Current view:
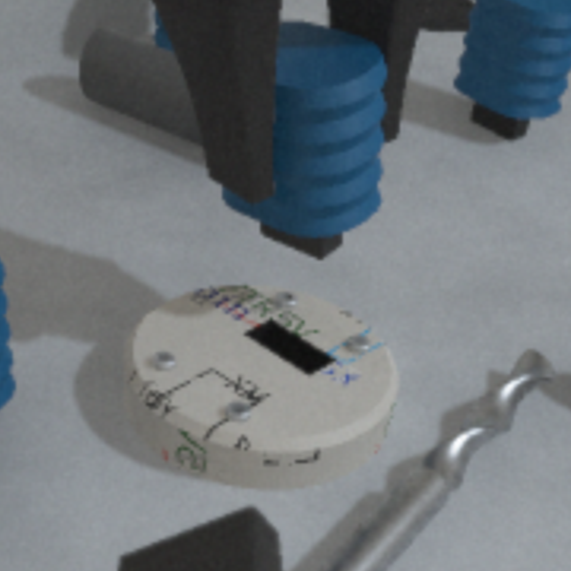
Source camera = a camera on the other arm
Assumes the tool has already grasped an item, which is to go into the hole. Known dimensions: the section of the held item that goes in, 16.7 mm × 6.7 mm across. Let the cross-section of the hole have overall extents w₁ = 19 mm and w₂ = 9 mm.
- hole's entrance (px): (289, 346)
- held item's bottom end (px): (301, 241)
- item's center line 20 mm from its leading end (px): (299, 142)
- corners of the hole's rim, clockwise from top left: (242, 333), (271, 318), (338, 360), (309, 376)
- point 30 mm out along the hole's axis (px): (310, 203)

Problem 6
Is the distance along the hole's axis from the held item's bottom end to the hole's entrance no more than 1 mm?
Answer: no
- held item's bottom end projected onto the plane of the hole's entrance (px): (292, 300)

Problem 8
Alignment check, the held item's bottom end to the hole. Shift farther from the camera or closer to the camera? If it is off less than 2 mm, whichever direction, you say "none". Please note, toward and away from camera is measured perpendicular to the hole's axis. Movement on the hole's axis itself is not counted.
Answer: closer

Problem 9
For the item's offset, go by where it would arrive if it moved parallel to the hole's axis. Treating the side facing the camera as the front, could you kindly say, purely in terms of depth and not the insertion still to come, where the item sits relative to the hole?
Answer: Behind it

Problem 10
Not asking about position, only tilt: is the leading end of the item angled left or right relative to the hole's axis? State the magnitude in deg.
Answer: 9 degrees right

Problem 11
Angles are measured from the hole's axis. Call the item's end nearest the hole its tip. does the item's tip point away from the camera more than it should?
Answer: yes
